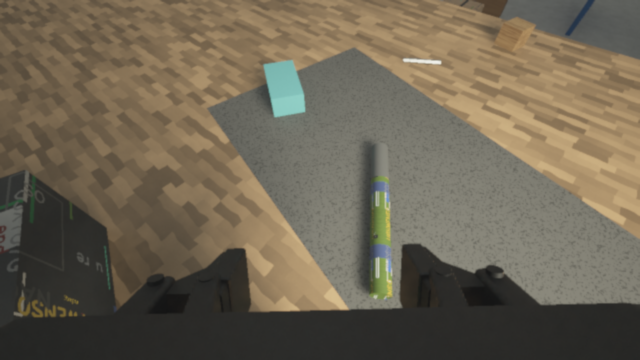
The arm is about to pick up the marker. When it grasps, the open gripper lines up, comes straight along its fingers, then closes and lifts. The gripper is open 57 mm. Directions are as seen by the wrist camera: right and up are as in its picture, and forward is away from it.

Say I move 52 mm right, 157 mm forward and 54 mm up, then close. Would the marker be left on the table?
No
